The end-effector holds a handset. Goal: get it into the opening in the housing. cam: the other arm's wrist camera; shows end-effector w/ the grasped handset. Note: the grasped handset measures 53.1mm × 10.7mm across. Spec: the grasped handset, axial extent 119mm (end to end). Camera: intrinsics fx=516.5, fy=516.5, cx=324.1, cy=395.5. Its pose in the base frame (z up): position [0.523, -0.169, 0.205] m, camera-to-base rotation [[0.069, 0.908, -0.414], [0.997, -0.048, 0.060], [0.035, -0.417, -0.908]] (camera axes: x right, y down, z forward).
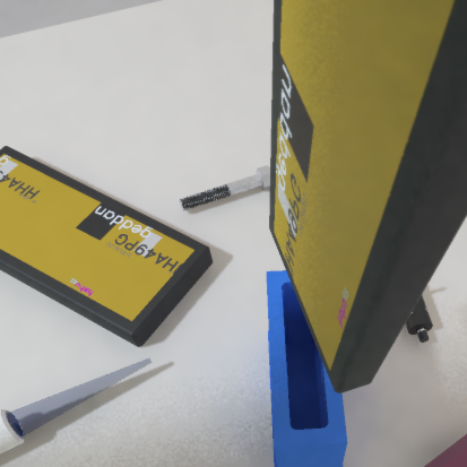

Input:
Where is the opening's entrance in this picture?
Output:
(303, 350)
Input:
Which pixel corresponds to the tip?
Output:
(318, 302)
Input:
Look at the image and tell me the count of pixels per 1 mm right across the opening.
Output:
3.1
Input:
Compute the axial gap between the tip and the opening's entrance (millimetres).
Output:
28 mm
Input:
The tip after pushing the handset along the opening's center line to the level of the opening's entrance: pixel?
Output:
(316, 353)
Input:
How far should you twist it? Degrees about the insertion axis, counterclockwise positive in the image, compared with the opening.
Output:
-16
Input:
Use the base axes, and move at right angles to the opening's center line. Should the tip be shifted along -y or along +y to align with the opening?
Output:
-y
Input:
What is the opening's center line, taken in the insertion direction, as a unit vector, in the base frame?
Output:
[0.00, 0.00, -1.00]
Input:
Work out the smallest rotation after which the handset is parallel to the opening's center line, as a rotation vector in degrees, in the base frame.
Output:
[4, -6, 0]
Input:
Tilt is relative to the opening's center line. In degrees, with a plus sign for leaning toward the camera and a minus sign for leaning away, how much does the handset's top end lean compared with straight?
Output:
+6°
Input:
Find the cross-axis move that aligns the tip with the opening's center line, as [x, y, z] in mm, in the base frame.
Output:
[-1.3, -3.9, 0.0]
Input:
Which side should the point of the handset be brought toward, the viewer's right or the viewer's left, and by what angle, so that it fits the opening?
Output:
The viewer's right, 5°
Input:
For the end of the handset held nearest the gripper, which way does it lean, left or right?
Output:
right
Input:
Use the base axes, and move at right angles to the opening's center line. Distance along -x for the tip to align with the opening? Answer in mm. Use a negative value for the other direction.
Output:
1
